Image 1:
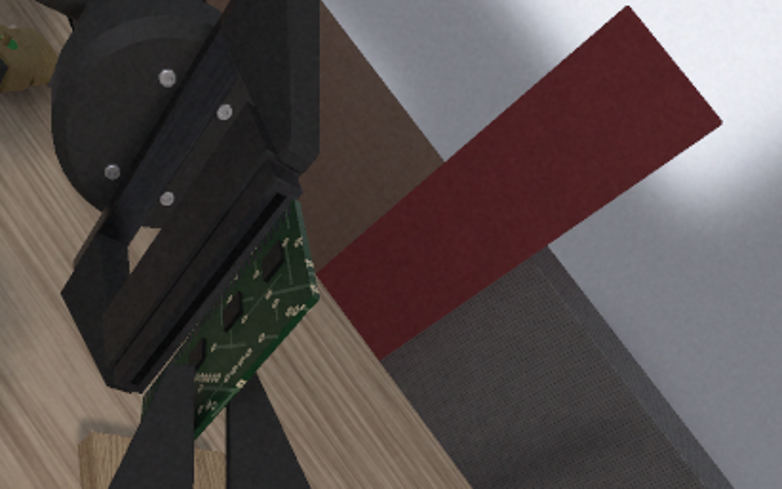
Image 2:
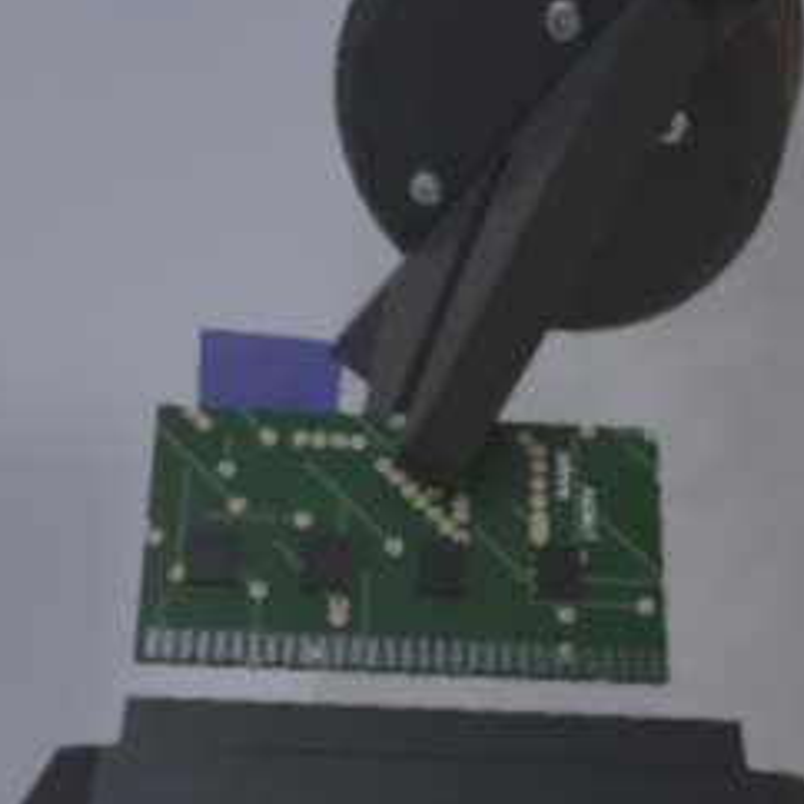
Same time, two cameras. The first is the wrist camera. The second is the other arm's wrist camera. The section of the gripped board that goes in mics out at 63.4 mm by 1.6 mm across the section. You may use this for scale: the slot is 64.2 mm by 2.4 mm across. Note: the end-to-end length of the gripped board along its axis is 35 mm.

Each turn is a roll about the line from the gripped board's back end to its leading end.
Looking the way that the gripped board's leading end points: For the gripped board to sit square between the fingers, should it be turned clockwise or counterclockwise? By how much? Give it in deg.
Counterclockwise, 29 deg

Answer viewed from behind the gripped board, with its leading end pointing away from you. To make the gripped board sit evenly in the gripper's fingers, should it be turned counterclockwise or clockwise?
Counterclockwise

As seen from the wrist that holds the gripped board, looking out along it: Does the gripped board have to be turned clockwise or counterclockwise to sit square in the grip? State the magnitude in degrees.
Counterclockwise, 29 deg

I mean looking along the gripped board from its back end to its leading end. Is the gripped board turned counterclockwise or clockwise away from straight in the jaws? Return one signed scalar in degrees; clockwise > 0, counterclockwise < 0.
29
